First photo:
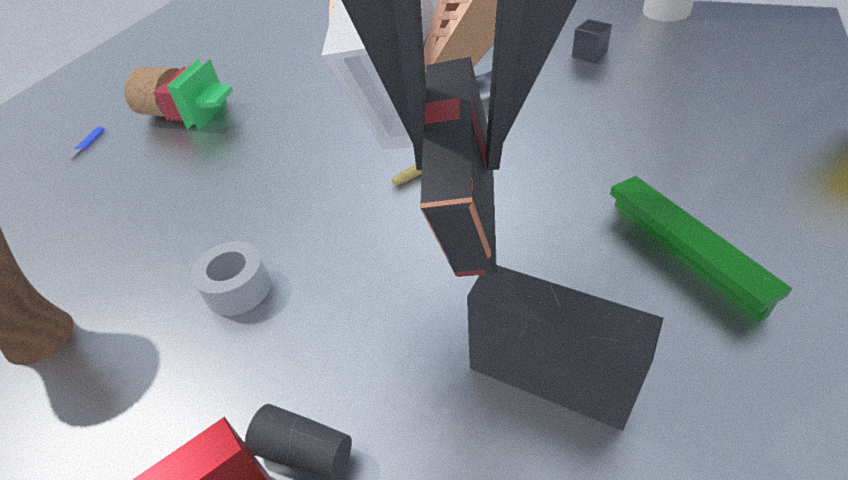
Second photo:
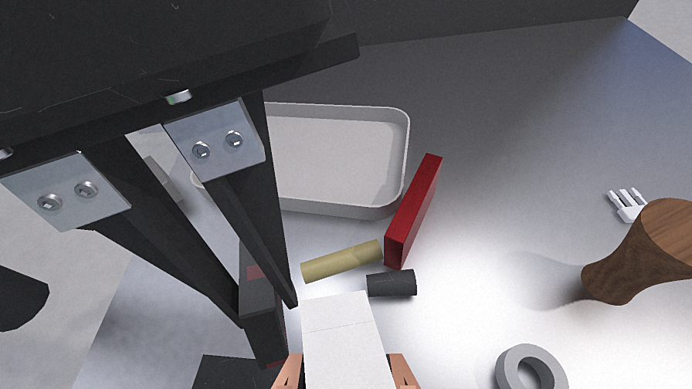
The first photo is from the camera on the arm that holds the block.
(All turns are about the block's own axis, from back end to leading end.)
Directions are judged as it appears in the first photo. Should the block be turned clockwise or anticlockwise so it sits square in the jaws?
Clockwise
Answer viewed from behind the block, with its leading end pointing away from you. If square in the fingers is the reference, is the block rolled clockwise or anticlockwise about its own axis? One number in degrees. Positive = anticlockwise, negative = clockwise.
12
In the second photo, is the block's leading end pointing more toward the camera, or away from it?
Toward
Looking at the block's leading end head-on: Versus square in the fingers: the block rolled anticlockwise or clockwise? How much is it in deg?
12° clockwise
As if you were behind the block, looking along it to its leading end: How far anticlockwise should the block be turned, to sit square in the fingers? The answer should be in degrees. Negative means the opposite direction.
-12
